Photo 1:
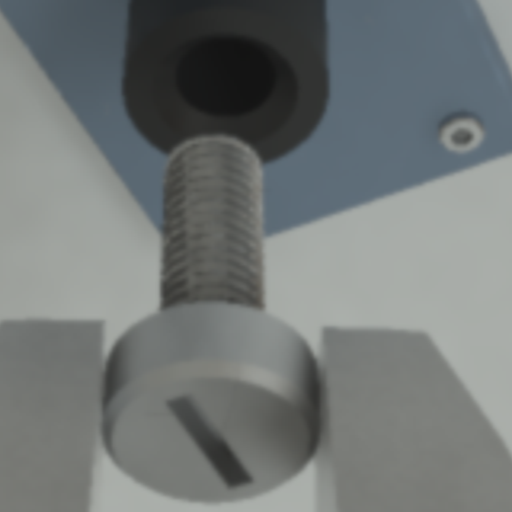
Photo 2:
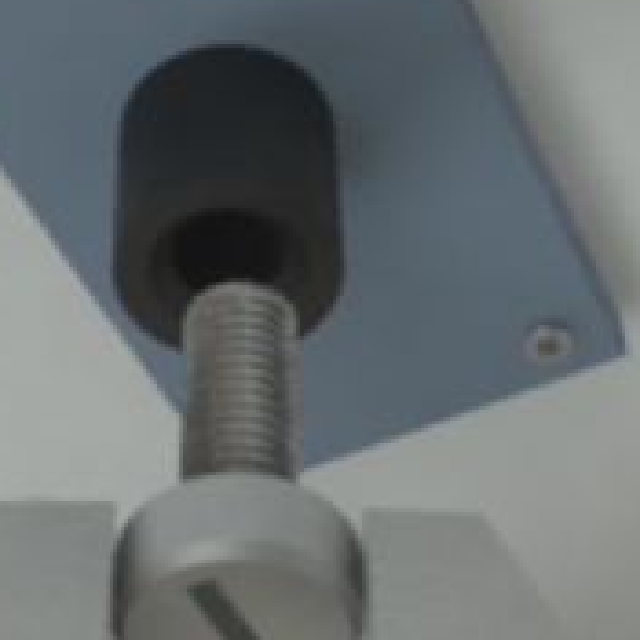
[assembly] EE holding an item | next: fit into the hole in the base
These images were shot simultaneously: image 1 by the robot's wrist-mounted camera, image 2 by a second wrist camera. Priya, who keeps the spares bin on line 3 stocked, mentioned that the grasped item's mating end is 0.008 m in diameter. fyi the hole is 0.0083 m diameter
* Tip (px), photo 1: (213, 171)
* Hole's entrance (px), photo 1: (225, 92)
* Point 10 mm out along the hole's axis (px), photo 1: (223, 175)
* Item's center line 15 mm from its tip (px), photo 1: (212, 306)
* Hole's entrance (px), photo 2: (228, 272)
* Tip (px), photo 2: (240, 324)
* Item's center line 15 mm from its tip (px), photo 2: (239, 479)
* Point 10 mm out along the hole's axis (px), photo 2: (228, 365)
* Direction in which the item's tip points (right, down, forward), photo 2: [0.02, -0.75, 0.66]
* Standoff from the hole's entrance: 8 mm
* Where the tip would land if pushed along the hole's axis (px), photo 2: (239, 254)
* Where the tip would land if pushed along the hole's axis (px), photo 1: (215, 108)
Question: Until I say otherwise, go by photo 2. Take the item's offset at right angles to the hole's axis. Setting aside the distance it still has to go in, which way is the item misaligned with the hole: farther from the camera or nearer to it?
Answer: Nearer
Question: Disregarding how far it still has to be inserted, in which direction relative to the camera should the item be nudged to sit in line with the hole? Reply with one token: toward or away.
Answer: away
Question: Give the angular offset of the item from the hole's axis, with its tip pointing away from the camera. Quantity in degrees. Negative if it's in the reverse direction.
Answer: -1
